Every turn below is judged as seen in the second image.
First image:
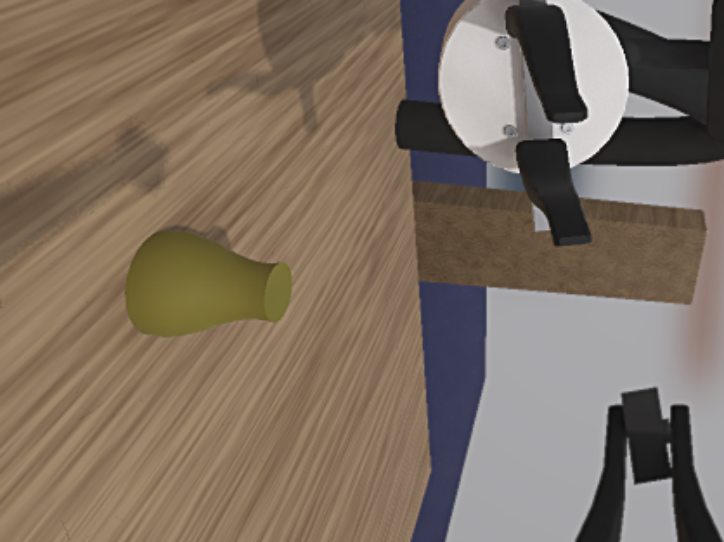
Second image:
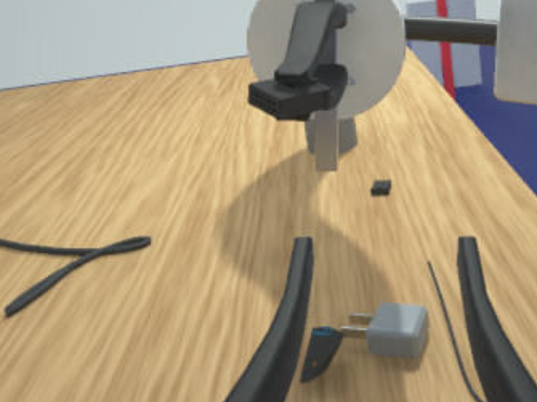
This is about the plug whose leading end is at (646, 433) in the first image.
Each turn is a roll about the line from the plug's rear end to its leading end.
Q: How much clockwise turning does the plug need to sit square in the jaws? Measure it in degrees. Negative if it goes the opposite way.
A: -9
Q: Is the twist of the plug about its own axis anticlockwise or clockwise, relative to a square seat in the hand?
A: clockwise
